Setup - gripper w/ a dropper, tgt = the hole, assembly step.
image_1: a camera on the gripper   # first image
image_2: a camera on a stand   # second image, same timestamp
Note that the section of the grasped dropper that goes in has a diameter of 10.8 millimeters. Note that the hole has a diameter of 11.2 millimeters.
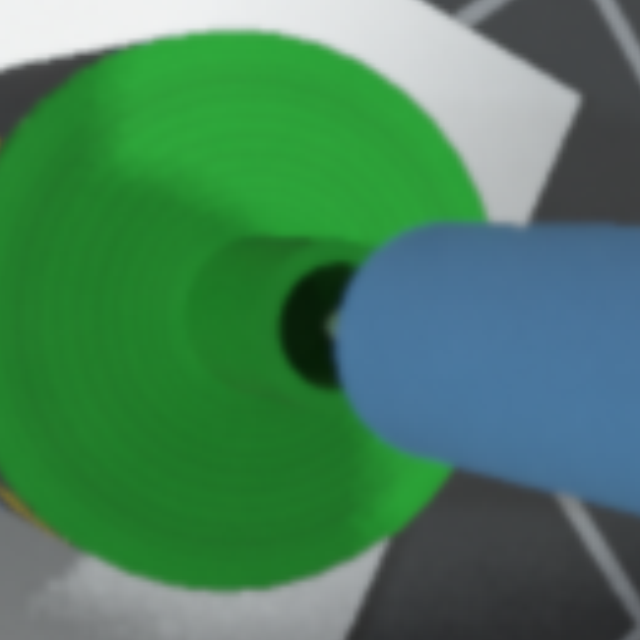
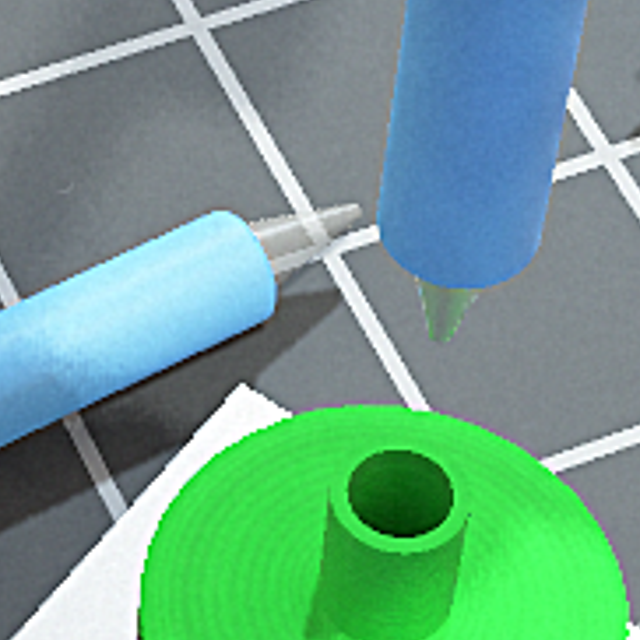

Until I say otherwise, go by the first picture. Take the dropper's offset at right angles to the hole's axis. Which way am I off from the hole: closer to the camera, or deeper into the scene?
Closer to the camera.
